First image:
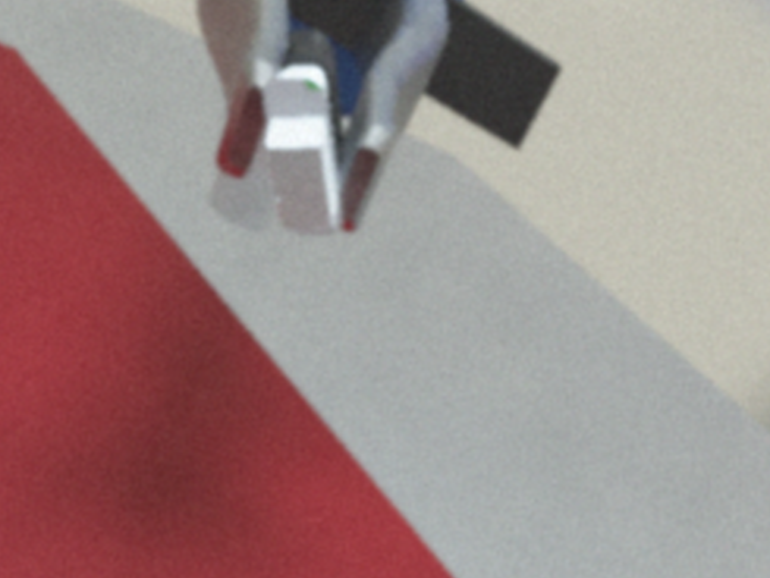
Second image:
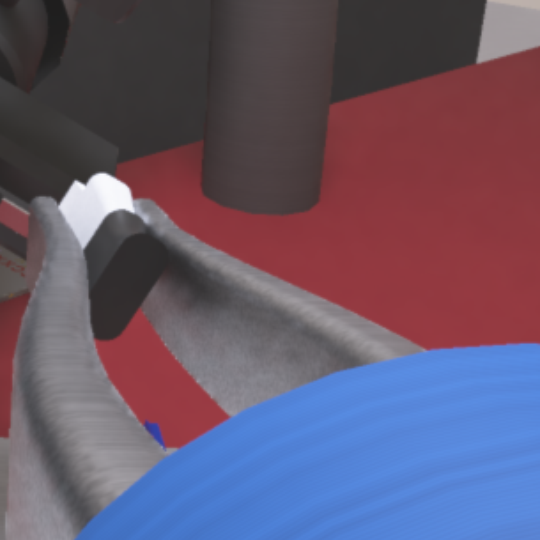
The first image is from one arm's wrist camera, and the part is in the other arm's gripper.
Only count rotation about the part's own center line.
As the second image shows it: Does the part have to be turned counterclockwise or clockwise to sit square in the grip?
Counterclockwise

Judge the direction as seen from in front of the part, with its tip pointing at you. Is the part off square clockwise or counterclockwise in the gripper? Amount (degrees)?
29° counterclockwise

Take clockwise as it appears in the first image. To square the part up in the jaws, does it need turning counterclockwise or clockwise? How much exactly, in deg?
29° clockwise

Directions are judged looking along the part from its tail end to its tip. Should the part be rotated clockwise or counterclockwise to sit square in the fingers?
Counterclockwise
